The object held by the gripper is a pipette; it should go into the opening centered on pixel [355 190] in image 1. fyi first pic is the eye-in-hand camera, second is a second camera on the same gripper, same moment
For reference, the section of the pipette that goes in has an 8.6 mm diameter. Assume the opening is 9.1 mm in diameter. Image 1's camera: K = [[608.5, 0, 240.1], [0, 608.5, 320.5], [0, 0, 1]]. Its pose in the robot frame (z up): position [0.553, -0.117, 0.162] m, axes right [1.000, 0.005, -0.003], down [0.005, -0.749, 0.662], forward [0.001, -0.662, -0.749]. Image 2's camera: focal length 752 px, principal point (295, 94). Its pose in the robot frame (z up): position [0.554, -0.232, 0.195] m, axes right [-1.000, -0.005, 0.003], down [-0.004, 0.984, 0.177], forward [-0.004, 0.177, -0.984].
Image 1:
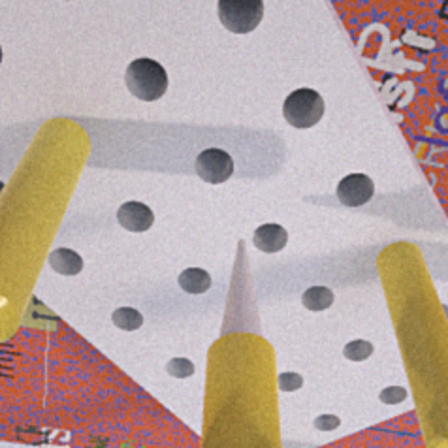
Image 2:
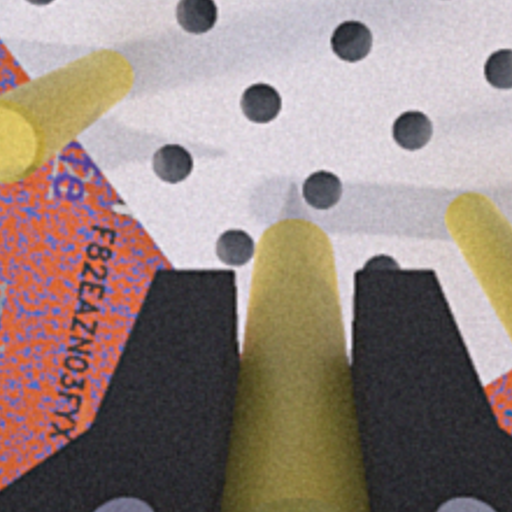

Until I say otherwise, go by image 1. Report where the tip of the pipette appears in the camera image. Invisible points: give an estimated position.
(241, 242)
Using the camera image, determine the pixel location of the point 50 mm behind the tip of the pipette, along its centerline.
(241, 431)
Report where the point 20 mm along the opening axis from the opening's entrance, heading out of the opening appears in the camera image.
(368, 237)
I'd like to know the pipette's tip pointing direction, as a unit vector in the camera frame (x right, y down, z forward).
[0.00, -0.66, 0.75]
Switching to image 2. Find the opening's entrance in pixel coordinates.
(172, 163)
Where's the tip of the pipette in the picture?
(293, 187)
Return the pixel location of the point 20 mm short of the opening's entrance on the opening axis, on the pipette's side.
(156, 191)
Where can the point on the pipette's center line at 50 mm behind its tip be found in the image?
(294, 304)
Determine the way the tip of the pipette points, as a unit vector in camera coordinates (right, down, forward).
[0.00, -0.18, 0.98]
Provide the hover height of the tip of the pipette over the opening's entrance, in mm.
20.4 mm
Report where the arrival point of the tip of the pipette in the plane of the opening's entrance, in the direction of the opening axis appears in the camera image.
(293, 159)
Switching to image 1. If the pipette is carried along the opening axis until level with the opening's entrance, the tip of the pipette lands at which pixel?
(241, 193)
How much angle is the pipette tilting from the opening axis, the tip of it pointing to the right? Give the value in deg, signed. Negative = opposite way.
0
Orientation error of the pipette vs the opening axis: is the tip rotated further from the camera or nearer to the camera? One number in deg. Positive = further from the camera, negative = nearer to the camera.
0
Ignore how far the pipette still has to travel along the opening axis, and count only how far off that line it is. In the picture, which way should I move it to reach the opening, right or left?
right
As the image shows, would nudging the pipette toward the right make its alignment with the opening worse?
No
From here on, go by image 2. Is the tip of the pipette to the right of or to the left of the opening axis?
Right
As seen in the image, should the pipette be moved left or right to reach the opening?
Left
